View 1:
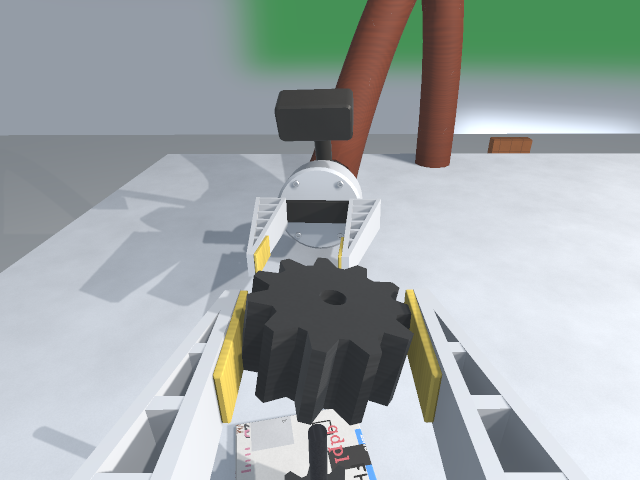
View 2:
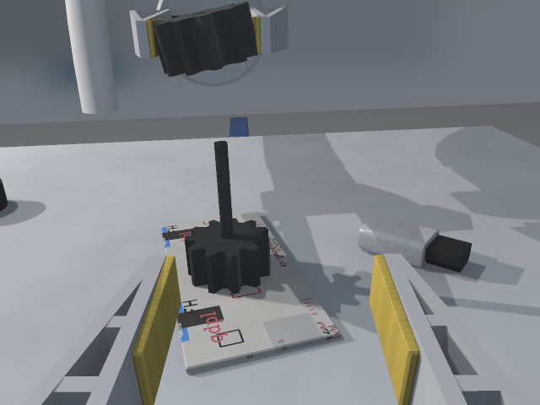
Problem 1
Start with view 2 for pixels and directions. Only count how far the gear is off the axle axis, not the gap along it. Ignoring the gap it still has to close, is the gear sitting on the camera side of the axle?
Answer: No
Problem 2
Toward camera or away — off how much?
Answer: 4.0 mm away from the camera.
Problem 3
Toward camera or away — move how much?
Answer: 4.0 mm toward the camera.
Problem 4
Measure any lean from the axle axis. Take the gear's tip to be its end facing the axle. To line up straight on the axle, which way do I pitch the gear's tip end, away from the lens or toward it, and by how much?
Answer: Toward the lens, 3.3°
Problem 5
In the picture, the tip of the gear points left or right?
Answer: right
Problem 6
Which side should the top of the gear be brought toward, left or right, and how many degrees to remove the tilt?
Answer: Right, 10.5°
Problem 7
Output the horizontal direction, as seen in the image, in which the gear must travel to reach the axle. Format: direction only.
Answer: right
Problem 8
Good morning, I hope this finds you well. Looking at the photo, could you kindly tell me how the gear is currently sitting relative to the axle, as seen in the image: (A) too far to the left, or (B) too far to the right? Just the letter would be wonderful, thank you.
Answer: A
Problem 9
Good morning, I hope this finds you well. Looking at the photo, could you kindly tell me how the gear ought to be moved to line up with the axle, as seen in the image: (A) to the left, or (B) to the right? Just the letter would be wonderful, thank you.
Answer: B
